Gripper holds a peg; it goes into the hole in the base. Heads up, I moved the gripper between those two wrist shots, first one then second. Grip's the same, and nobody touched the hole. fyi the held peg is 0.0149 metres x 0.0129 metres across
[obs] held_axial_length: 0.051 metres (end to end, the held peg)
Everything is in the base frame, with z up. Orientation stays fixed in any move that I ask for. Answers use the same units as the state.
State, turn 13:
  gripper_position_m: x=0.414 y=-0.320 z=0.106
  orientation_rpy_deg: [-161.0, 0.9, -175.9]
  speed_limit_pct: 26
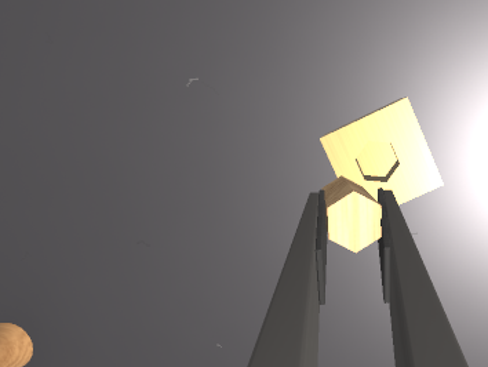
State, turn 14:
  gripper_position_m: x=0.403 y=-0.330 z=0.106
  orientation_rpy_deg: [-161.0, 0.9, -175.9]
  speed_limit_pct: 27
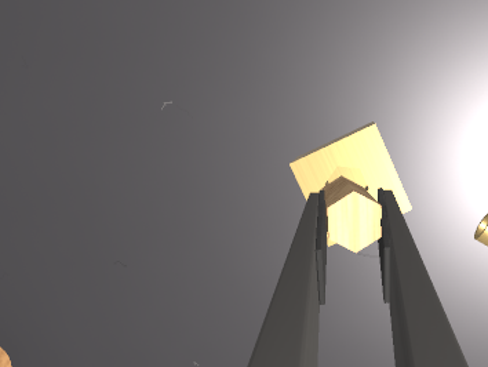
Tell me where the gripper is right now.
x=0.403 y=-0.330 z=0.106

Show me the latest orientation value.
[-161.0, 0.9, -175.9]
